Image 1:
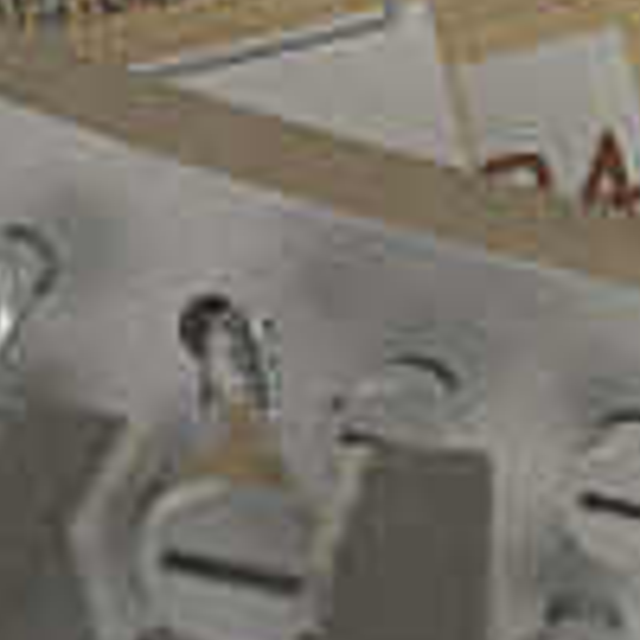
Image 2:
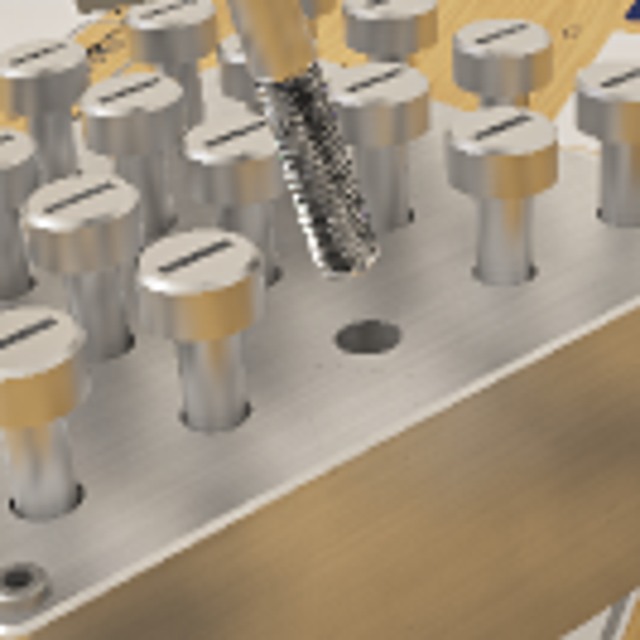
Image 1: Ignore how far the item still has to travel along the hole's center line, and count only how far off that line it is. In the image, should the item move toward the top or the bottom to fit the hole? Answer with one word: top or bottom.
bottom
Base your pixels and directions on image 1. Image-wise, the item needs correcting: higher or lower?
Lower
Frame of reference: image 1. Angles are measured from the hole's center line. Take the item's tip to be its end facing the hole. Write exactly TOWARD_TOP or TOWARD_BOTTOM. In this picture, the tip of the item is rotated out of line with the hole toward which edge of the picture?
TOWARD_TOP
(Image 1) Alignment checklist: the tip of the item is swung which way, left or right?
left
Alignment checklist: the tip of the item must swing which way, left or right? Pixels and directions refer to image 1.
right
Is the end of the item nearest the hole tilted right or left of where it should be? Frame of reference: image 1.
left
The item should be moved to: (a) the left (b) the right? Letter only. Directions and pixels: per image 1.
a
